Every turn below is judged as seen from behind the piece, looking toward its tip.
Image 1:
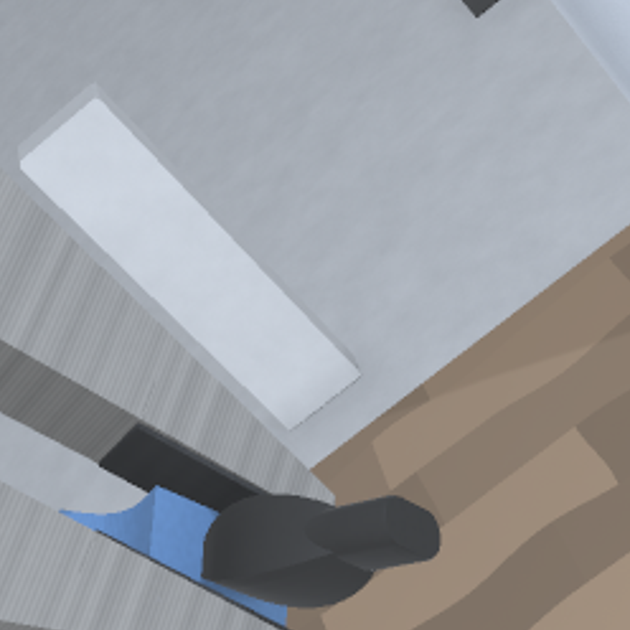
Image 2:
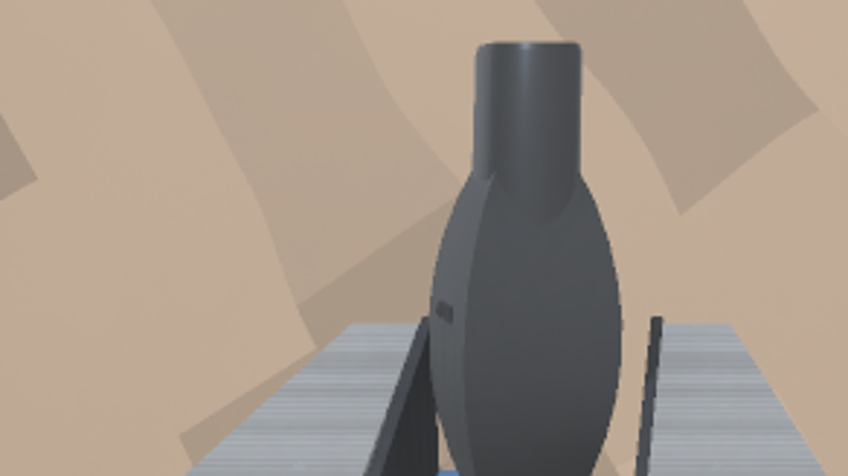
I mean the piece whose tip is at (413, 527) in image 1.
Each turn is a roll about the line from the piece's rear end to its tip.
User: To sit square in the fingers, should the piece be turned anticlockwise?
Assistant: Yes

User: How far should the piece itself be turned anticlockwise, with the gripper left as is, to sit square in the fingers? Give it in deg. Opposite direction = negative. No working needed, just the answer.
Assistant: +18.2

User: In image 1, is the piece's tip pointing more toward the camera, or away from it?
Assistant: Toward
